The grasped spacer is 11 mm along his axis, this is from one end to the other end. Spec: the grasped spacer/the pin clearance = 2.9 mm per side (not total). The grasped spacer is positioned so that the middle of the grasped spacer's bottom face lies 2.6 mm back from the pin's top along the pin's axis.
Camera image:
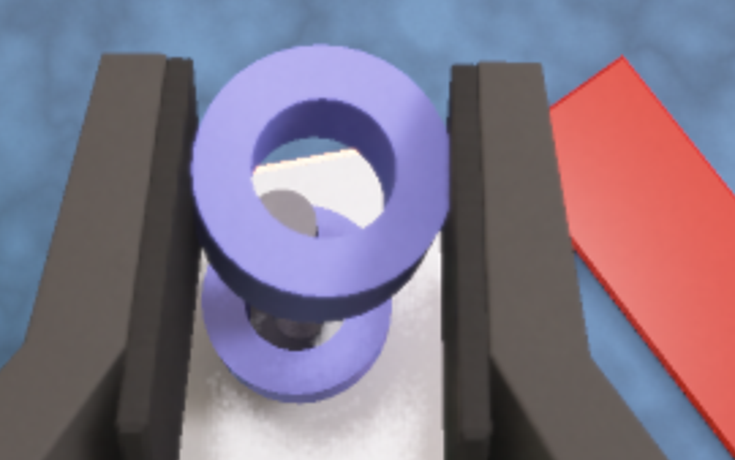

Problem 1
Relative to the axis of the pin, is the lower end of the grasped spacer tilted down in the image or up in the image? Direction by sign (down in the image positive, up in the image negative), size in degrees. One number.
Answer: 4
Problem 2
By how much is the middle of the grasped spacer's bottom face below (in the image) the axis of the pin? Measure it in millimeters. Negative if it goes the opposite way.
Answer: -1.4
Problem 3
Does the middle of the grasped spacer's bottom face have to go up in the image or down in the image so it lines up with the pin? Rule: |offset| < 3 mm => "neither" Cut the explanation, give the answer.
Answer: neither
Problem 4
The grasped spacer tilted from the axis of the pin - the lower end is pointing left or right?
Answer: left
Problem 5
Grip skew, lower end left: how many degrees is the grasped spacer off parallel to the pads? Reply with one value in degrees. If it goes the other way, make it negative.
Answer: 5
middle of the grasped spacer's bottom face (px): (315, 202)
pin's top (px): (281, 223)
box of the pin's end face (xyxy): [245, 188, 317, 259]
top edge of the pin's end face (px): (282, 188)
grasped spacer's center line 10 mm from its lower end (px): (323, 170)
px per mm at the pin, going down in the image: 10.8
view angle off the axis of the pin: 12°
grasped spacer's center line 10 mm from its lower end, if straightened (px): (312, 177)
